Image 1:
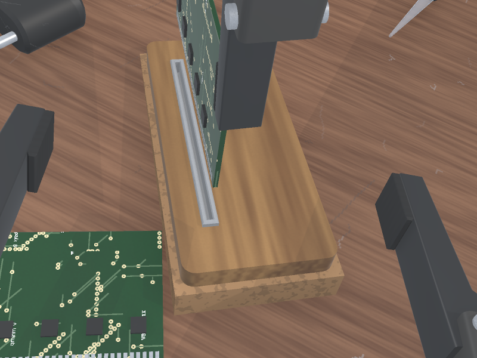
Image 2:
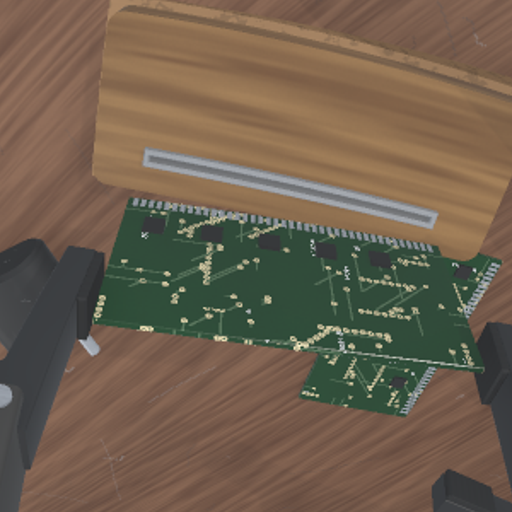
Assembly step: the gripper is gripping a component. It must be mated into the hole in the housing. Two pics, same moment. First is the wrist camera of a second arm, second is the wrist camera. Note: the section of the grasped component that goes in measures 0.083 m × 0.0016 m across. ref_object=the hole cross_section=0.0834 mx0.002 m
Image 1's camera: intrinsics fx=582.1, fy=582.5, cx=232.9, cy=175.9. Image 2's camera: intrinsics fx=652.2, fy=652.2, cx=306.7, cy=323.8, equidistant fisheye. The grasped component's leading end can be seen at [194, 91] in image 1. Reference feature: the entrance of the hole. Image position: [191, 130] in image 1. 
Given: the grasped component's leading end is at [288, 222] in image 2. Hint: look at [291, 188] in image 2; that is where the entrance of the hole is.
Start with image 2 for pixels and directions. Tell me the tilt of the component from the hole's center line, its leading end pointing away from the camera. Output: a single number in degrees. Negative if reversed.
-1
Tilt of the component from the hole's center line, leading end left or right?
Left
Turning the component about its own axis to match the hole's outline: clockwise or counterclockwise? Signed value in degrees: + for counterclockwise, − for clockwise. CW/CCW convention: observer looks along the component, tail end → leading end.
-1
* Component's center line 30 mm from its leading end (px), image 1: [200, 25]
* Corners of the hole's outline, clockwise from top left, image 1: [175, 63], [180, 63], [212, 214], [206, 215]
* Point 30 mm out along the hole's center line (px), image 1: [196, 68]
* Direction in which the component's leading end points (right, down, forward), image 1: [-0.11, 0.58, 0.81]
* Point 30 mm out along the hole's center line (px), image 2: [286, 243]
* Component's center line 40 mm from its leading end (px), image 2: [296, 322]
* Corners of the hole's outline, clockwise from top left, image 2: [154, 157], [426, 217], [423, 222], [153, 163]
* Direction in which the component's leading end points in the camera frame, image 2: [-0.06, -0.65, 0.76]
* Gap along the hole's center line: 19.7 mm
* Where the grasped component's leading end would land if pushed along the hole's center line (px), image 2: [291, 188]
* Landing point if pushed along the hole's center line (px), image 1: [191, 130]
